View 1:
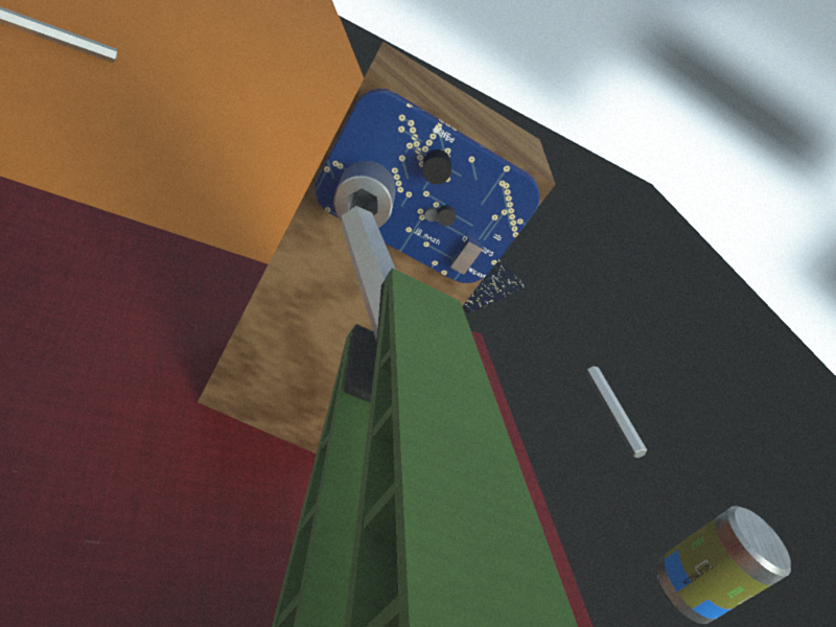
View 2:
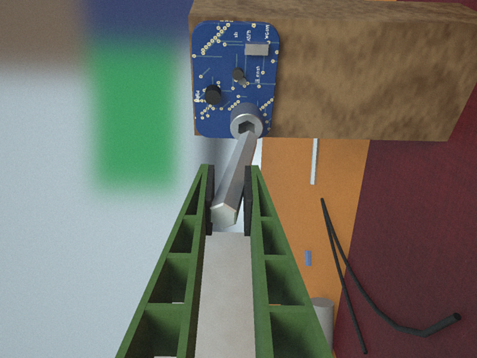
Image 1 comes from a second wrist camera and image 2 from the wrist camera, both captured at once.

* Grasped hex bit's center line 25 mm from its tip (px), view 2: (242, 159)
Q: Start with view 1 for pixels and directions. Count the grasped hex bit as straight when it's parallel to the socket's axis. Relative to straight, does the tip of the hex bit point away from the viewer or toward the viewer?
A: away
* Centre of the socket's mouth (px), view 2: (246, 128)
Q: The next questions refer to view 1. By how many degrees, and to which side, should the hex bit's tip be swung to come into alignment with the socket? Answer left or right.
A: 15.1 degrees, right
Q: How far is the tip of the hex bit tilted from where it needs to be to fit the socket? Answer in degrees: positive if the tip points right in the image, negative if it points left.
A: -15.1°
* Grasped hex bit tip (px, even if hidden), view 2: (248, 139)
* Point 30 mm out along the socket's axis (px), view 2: (248, 166)
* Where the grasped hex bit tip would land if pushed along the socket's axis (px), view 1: (361, 206)
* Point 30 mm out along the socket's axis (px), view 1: (346, 257)
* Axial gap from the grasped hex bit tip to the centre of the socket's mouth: 9 mm
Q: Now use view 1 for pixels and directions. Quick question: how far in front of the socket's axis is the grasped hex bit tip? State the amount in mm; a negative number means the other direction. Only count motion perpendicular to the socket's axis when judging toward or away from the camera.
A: -1
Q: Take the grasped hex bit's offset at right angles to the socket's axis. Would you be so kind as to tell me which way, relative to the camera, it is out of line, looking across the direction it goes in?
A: Away from the camera
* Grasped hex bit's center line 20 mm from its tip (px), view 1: (369, 256)
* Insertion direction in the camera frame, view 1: [0.06, -0.55, 0.83]
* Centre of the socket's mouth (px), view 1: (362, 204)
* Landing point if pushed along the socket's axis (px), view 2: (248, 128)
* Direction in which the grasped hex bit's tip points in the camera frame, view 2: [0.15, -0.42, 0.89]
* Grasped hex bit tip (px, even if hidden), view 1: (356, 221)
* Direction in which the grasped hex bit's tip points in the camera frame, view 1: [-0.22, -0.53, 0.82]
